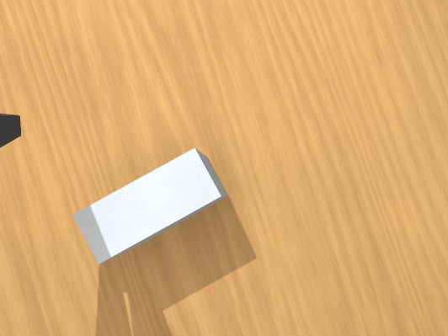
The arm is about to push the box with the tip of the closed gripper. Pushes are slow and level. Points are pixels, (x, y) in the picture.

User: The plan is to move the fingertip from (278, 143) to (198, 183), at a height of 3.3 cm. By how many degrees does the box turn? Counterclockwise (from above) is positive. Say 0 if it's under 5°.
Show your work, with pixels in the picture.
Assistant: In the picture, it goes mostly left.
The center of mass is at (159, 203). Projected to the push's height, it's at (154, 204).
The push's line passes through the center of mass.
Pushing left, through the center of mass, slides it with almost no turn.
Answer: 0
